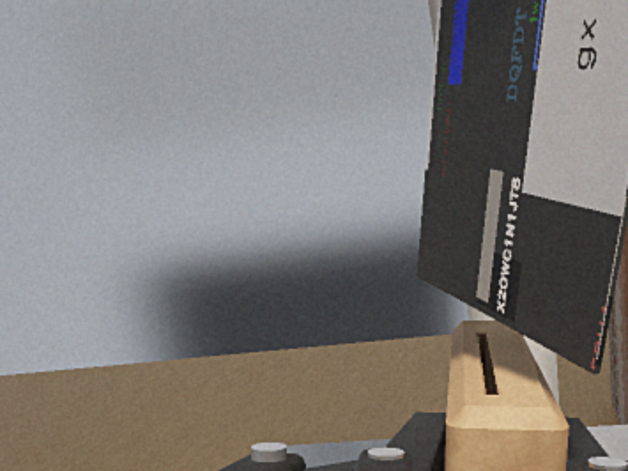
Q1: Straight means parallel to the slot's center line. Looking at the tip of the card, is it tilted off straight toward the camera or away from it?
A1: Away

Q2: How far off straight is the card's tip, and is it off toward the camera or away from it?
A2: 7.0°, away from the camera

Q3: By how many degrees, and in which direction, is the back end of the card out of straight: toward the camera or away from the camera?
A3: 7.0°, toward the camera

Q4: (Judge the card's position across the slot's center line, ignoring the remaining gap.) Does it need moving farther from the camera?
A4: Yes.

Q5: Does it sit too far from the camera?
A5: No.

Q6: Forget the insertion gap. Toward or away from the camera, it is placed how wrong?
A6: Too much toward the camera

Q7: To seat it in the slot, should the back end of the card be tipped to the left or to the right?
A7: left

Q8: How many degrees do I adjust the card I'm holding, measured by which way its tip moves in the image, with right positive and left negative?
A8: 4.4°

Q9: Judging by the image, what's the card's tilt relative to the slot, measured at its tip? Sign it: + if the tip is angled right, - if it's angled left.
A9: -4.4°
